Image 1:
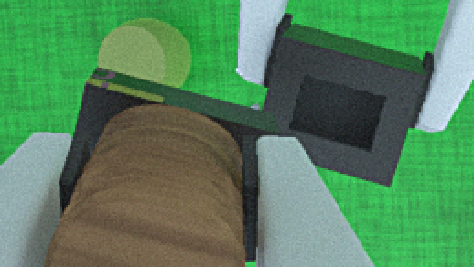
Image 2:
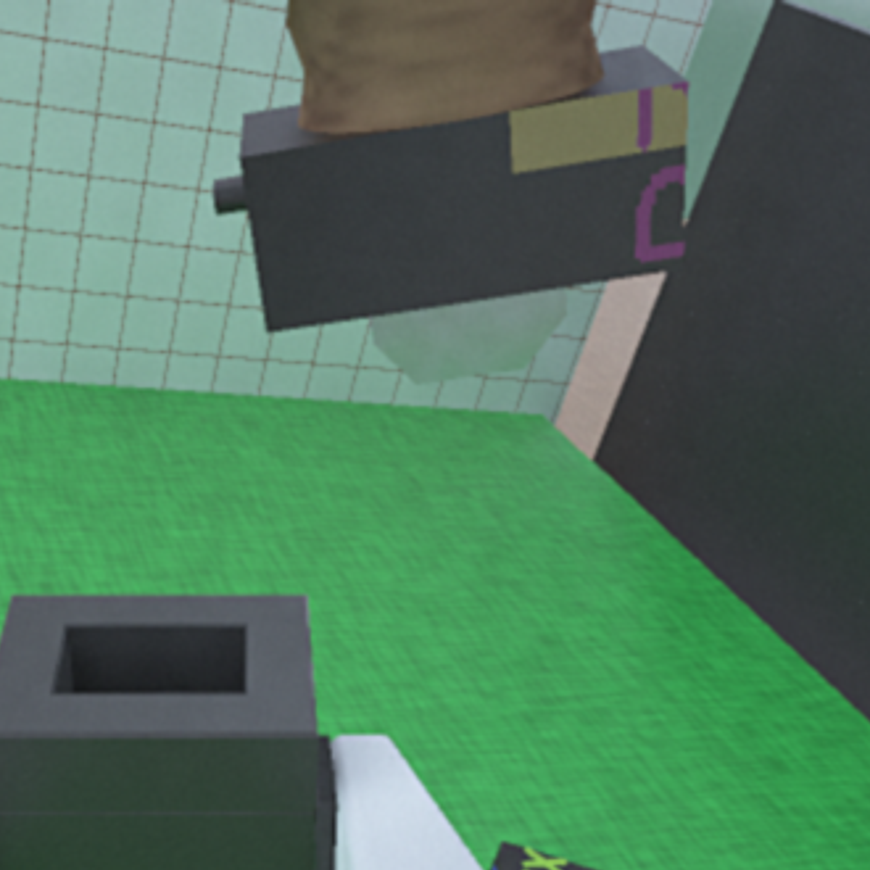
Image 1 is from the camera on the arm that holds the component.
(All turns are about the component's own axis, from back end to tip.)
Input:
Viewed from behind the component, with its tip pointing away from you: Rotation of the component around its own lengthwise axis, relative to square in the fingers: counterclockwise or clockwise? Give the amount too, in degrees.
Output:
clockwise, 14°
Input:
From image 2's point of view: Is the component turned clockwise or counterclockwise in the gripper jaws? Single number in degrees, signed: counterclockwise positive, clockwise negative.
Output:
-14
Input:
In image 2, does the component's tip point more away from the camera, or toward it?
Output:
away
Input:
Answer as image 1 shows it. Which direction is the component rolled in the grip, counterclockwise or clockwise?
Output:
clockwise
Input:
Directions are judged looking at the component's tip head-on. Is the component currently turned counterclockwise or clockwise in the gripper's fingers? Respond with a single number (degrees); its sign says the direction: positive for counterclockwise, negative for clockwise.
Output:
14
